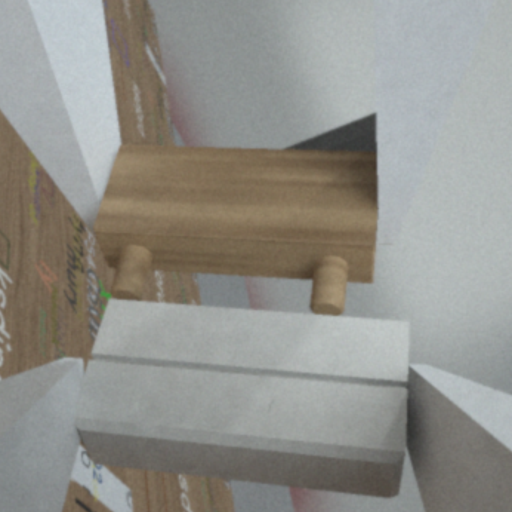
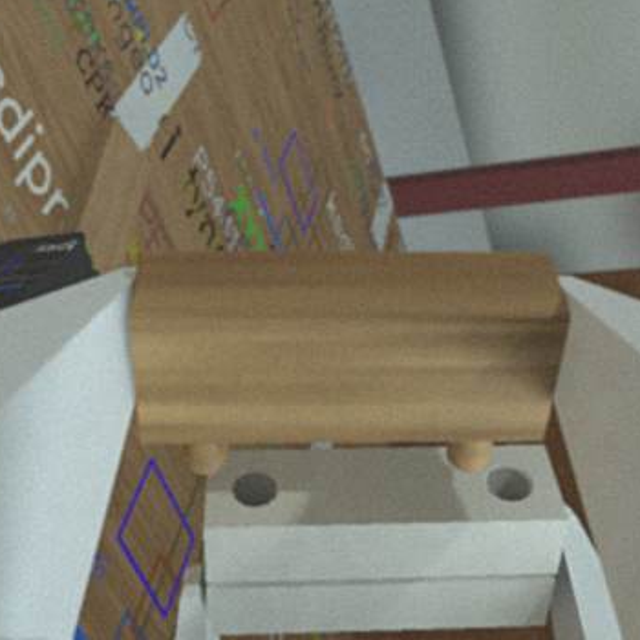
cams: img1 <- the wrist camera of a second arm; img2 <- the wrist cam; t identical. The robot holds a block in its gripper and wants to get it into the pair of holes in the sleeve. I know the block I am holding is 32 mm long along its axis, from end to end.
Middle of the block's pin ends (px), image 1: [223, 303]
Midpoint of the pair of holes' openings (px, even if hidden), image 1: [256, 334]
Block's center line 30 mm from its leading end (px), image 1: [248, 176]
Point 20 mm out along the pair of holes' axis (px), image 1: [272, 246]
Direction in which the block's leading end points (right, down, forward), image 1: [-0.16, 0.81, -0.56]
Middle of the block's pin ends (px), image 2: [337, 458]
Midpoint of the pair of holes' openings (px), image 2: [382, 484]
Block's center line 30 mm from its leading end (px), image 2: [348, 293]
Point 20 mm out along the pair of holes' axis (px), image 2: [392, 376]
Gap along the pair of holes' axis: 5.6 mm
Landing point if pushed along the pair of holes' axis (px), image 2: [335, 487]
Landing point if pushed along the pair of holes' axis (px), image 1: [217, 330]
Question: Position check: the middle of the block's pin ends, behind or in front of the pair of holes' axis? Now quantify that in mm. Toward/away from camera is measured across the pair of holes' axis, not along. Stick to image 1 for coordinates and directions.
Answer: Behind, 0.9 mm
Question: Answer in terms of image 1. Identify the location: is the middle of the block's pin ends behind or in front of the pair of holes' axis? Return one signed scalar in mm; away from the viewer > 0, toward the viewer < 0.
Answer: 0.9
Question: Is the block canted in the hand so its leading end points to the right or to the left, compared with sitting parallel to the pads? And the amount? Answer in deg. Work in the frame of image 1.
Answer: Left, 1.4°
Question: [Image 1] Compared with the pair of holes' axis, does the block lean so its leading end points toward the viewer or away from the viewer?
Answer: Away
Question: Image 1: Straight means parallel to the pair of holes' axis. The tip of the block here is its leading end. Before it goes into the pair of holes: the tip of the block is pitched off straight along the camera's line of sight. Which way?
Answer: Away from the lens
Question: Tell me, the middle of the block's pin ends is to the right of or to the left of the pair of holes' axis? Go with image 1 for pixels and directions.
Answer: Left
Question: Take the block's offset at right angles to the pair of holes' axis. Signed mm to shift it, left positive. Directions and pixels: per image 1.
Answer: -6.5 mm
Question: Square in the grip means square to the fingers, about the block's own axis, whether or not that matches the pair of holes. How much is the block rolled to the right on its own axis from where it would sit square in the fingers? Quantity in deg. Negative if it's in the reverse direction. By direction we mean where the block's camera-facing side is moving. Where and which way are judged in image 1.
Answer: 3.1
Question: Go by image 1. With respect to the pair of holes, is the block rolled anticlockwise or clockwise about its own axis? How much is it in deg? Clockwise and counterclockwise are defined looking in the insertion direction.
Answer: Clockwise, 0.8°
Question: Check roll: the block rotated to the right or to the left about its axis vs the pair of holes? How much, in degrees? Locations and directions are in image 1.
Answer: Left, 0.8°
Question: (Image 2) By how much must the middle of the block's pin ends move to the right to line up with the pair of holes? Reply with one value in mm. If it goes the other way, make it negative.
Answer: 6.5
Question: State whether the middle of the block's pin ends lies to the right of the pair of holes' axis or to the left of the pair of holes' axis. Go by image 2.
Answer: Left
